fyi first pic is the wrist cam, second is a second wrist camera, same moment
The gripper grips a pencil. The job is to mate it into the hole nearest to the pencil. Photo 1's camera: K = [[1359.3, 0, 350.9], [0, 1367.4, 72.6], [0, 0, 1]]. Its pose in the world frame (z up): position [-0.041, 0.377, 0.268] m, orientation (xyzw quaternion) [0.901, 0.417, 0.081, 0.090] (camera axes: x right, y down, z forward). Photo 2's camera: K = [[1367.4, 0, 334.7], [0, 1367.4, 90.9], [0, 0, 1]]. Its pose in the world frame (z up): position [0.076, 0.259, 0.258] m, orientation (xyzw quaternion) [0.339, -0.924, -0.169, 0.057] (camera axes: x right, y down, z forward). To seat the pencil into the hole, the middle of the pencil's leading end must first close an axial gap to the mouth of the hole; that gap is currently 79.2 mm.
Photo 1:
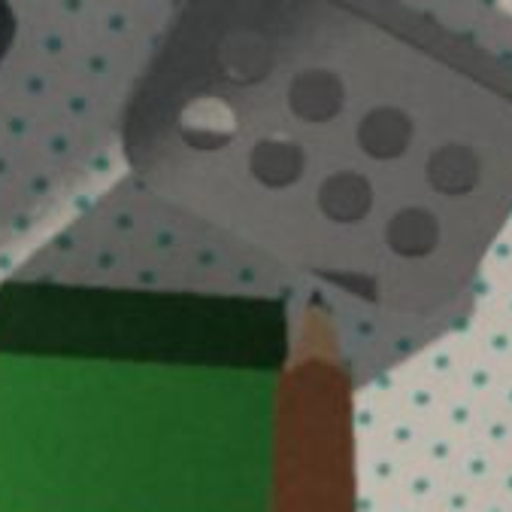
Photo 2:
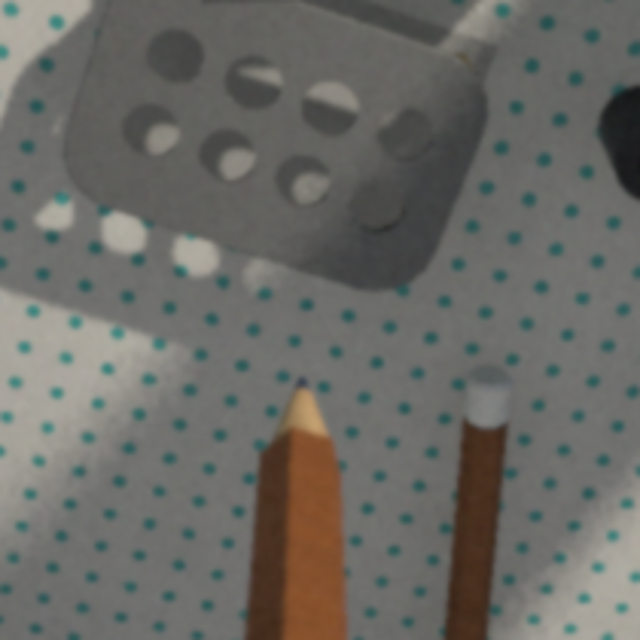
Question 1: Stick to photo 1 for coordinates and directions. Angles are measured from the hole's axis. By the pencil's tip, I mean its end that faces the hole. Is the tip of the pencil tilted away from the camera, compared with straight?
No

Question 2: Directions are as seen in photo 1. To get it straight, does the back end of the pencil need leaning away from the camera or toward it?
Toward the camera

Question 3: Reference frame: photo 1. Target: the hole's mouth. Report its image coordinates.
(316, 95)

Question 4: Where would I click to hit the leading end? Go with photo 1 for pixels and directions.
(316, 292)

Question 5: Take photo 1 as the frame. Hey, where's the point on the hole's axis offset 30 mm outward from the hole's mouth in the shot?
(316, 154)

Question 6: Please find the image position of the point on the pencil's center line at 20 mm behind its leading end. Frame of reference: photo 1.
(315, 378)

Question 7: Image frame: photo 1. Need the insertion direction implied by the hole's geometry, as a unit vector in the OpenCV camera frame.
[-0.02, -0.31, 0.95]

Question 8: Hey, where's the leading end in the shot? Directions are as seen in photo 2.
(302, 380)

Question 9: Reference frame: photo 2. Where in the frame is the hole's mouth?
(302, 181)

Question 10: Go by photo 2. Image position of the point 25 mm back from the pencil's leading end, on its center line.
(300, 473)

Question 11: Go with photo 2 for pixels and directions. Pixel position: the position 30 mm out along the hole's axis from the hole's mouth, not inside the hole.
(302, 241)

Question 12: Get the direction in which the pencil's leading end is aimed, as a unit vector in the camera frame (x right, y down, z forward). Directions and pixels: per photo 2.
[-0.02, -0.22, 0.98]

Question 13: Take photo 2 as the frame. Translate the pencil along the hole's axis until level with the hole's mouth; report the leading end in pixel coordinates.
(302, 182)

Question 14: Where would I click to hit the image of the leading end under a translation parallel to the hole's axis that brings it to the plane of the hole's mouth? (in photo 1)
(316, 94)

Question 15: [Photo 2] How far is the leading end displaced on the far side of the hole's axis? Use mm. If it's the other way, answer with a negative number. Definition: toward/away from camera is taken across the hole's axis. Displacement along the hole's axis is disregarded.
0.1
